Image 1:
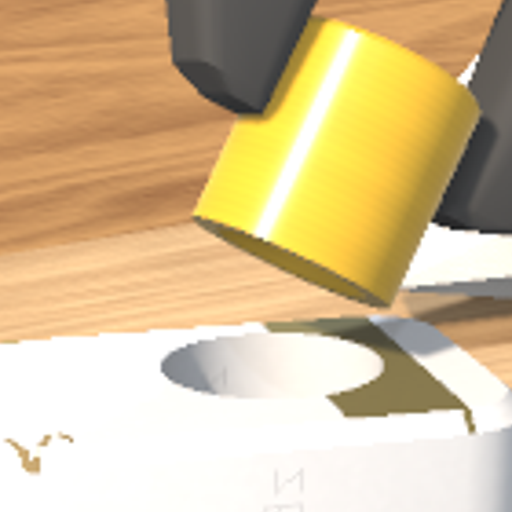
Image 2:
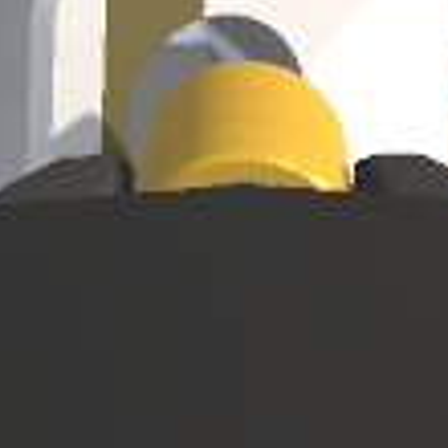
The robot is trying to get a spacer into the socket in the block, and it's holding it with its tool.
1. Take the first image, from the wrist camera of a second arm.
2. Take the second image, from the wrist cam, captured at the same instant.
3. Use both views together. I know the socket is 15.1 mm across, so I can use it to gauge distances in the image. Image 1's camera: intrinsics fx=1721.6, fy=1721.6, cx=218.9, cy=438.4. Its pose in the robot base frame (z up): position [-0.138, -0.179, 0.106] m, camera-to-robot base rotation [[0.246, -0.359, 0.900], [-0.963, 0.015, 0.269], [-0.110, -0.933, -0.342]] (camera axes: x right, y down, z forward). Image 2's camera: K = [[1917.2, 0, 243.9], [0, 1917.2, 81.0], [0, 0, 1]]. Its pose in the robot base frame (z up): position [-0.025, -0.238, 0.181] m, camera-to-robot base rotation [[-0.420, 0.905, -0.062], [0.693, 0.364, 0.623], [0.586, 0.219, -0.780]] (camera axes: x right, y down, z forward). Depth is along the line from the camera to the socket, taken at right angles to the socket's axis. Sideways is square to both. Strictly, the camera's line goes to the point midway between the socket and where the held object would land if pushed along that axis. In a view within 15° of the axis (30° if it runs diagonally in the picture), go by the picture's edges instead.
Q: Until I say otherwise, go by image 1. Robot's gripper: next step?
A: Tilt the spacer's back end 25 degrees to the left and 20 degrees toward the viewer, pivoting on its leading end. Move the spacer 1 mm to the left and 2 mm toward the viewer. Then push it straight in.
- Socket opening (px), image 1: (271, 363)
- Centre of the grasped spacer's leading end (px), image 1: (290, 263)
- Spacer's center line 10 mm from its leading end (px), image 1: (353, 128)
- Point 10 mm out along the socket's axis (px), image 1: (270, 217)
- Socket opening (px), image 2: (219, 114)
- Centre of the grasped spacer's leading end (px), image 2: (243, 156)
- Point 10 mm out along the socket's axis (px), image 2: (291, 147)
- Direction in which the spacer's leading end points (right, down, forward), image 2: [0.00, -0.40, 0.91]
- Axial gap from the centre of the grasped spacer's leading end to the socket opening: 6 mm
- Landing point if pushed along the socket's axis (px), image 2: (198, 135)
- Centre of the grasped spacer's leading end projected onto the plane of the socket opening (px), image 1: (290, 356)
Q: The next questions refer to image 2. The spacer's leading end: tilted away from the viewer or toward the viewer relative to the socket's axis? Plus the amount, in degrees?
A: Away, 22 degrees
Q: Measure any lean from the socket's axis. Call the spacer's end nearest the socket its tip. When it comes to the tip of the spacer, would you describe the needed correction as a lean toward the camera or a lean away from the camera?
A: Toward
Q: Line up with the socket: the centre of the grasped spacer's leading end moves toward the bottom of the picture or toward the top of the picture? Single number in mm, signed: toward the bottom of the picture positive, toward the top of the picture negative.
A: -2
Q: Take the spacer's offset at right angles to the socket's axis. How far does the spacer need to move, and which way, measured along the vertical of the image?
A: 2 mm toward the top
